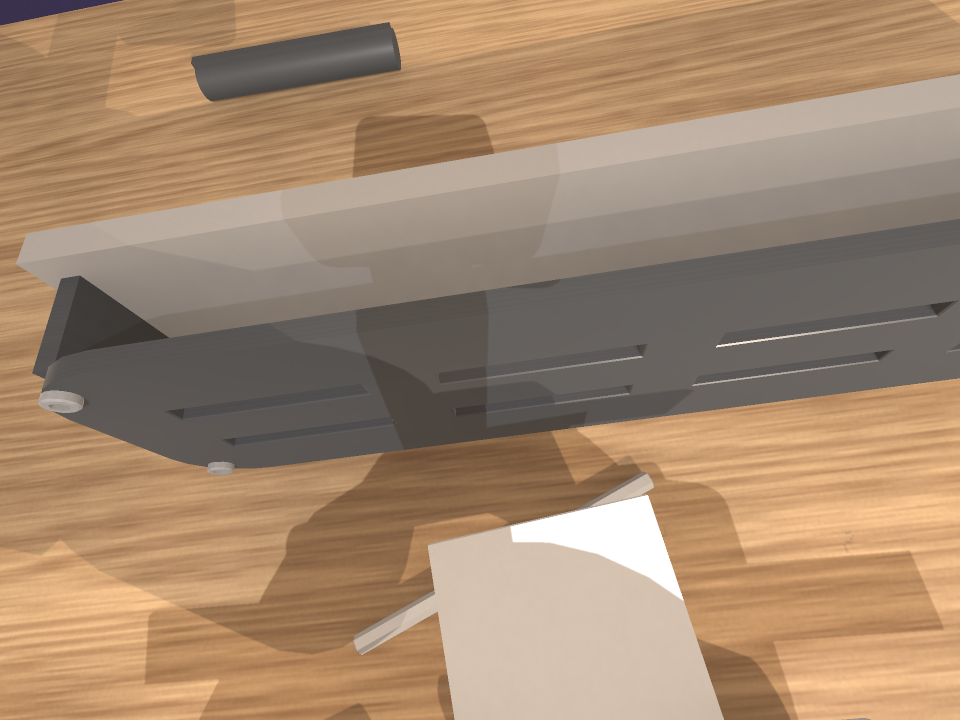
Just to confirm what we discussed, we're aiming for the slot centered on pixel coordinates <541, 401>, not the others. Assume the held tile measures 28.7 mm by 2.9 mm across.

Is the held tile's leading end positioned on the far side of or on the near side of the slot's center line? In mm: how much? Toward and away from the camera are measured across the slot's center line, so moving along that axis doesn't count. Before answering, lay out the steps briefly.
Tip at [537, 520], slot at [541, 401]
Gap along the axis ≈ 20.9 mm
Pushed straight in, it lands at [517, 373]
Its miss has a component of 30.7 px to the near side
Scale that way ≈ 2.38 px/mm
Offset = 30.7 / 2.38 = 12.9 mm
=> Near side, 12.9 mm

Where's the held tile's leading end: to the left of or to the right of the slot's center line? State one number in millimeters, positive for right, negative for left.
-3.1

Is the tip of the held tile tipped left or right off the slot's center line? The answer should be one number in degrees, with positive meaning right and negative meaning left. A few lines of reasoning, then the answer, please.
Tip at [537, 520]
20 mm back along its center line: [580, 698]
If it were straight, that would be at [561, 702]
The difference has a component of 19.3 px right
At about 8.87 px/mm, that's 19.3 / 8.87 = 2.2 mm
Its rear end leans asin(2.2 / 20) = 6° that way, so its tip points left
=> -6

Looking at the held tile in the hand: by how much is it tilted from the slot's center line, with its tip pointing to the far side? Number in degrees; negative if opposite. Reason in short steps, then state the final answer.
Tip at [537, 520]
20 mm back along its center line: [580, 698]
If it were straight, that would be at [561, 702]
The difference has a component of 0.6 px to the far side
At about 1.41 px/mm, that's 0.6 / 1.41 = 0.4 mm
Its rear end leans asin(0.4 / 20) = 1° that way, so its tip points to the near side
=> -1

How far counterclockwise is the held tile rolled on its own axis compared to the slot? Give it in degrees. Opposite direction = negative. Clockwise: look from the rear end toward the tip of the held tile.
-2
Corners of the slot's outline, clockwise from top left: [452, 409], [632, 385], [629, 394], [456, 417]
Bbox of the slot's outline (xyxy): [452, 385, 632, 417]
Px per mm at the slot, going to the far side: 2.1
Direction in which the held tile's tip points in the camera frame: [-0.20, -0.88, 0.42]
